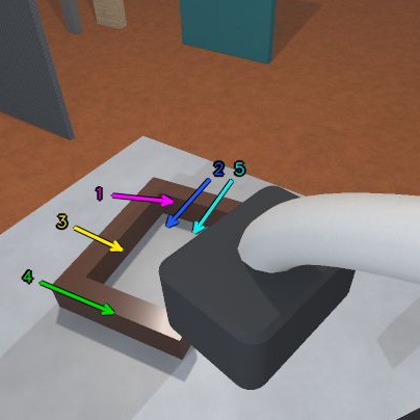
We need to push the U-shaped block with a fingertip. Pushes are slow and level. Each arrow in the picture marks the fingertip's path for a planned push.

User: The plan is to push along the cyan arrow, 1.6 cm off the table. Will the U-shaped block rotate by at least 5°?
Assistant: Yes.
